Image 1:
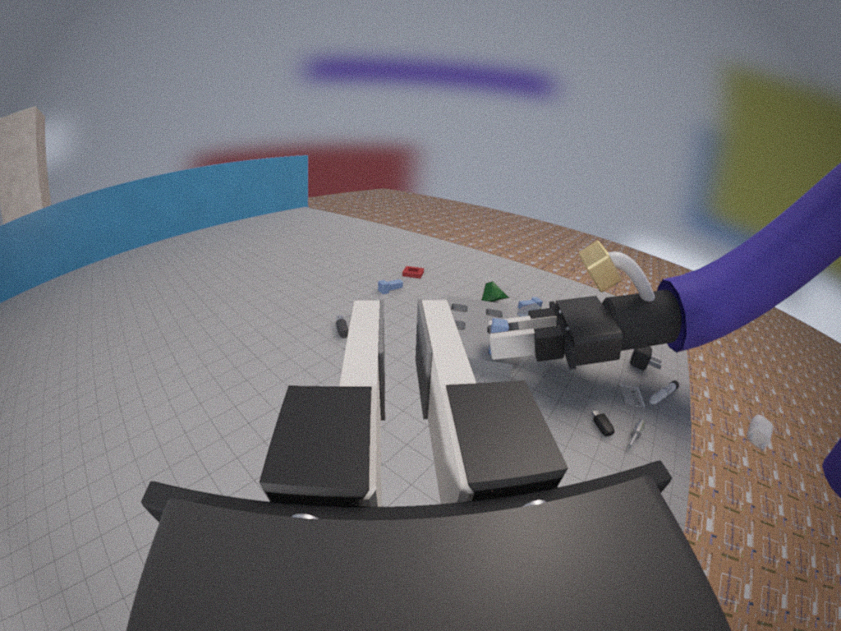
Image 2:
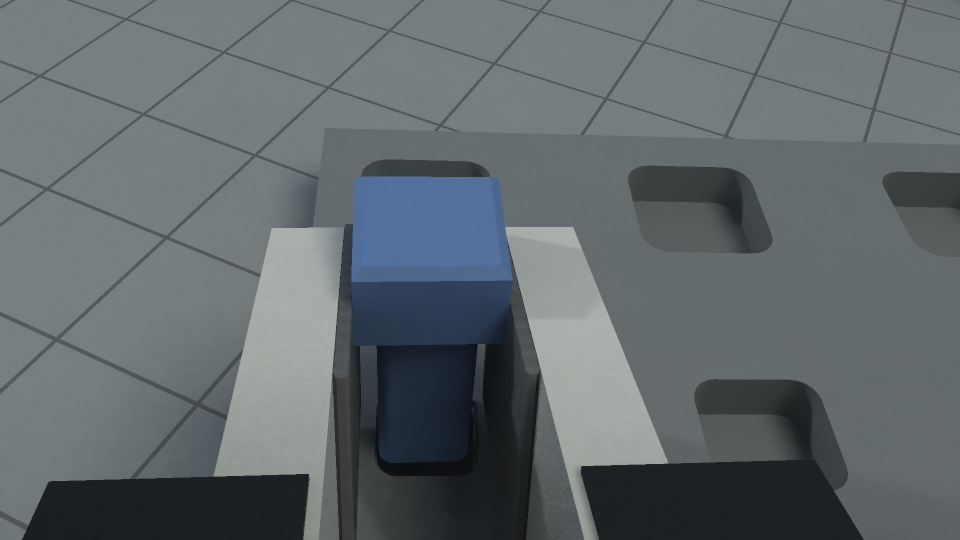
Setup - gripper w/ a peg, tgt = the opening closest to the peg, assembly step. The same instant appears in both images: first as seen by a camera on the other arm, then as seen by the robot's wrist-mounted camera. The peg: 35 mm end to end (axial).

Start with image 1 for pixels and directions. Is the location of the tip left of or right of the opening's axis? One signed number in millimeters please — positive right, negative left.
-0.5
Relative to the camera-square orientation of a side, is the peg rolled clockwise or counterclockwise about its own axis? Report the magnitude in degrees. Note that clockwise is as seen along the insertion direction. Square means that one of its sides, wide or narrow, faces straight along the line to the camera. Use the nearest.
Hard to tell from this view: probably between 2° clockwise and 39° counterclockwise. A closer look or another angle would help.
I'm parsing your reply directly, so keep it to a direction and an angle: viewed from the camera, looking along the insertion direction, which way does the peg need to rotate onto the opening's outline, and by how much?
clockwise 2°
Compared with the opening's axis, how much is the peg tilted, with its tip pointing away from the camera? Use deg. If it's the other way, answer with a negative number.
0
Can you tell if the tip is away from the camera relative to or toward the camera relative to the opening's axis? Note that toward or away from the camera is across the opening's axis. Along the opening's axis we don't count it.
Toward
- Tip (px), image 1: x=494, y=352
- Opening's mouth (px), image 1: x=494, y=352
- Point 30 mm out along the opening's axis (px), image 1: x=500, y=326
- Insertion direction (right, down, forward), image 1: [-0.07, 0.88, 0.47]
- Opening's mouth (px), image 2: x=427, y=431
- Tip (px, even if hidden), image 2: x=422, y=427
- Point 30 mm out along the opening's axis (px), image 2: x=435, y=257
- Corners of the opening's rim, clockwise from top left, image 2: x=379, y=392, x=475, y=392, x=479, y=474, x=376, y=474
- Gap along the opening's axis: 0.1 mm
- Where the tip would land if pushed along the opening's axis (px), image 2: x=422, y=428
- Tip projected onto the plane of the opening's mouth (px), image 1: x=494, y=352
